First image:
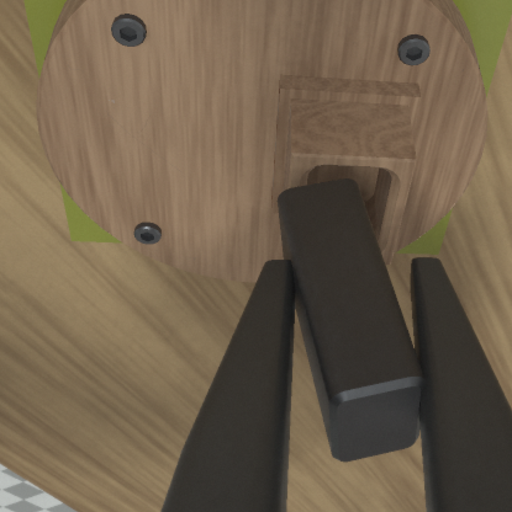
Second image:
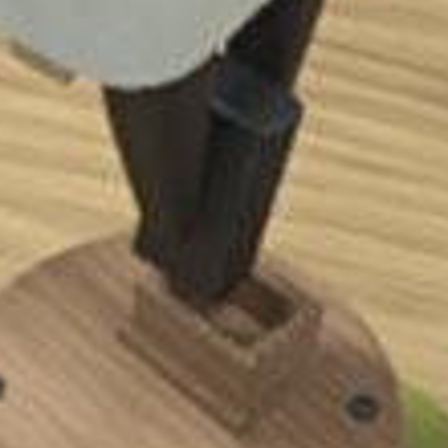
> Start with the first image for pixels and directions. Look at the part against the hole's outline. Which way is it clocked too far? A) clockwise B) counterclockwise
B

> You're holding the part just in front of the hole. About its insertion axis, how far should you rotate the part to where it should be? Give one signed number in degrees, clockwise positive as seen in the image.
+7.4°

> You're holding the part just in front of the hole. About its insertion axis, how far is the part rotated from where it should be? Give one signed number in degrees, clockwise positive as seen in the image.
-7.4°

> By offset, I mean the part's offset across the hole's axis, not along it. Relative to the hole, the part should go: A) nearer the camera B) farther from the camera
B

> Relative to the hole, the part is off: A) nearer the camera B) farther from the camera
A

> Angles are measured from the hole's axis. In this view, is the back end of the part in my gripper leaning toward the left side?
No

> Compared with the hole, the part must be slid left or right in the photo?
Right

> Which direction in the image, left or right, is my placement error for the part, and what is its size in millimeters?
Left, 4.7 mm
